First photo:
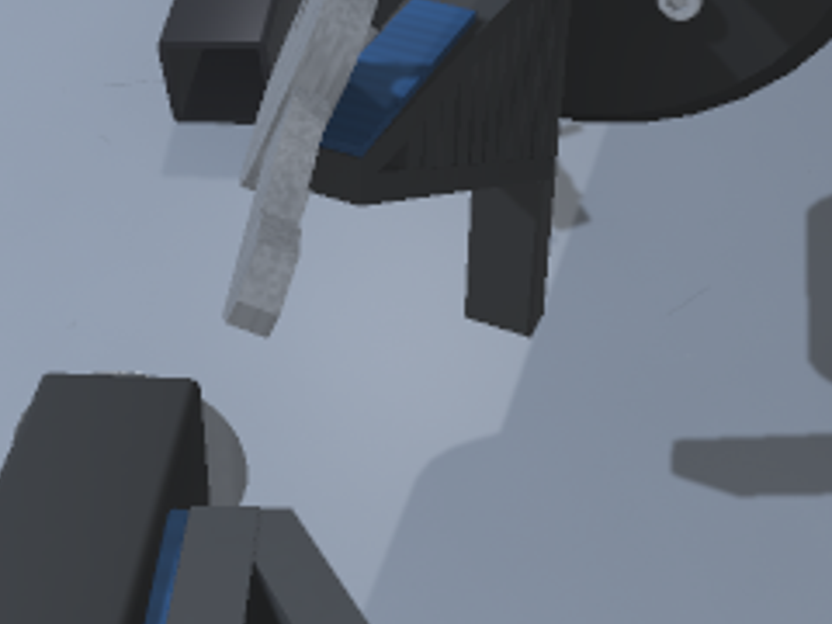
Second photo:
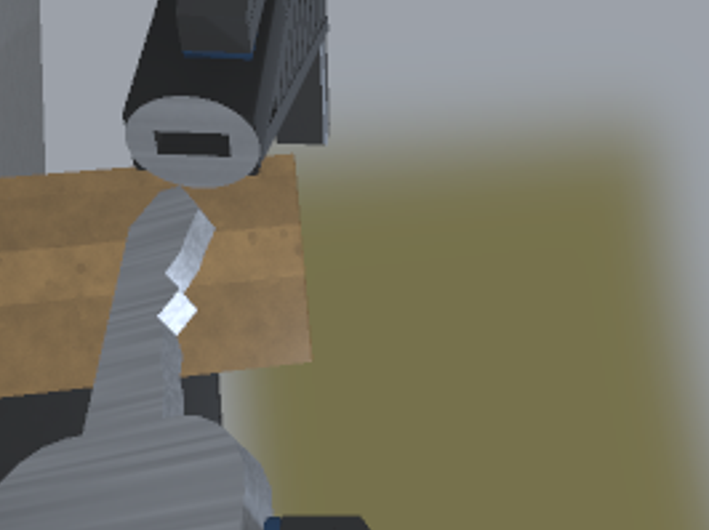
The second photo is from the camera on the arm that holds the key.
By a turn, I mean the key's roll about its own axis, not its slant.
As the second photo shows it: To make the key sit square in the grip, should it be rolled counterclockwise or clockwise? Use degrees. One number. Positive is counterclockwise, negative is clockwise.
-22
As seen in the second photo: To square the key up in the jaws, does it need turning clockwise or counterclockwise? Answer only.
Clockwise
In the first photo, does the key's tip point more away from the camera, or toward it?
Toward
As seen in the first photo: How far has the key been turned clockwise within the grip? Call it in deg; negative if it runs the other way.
+22
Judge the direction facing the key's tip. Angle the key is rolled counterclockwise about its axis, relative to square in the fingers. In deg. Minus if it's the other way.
-22
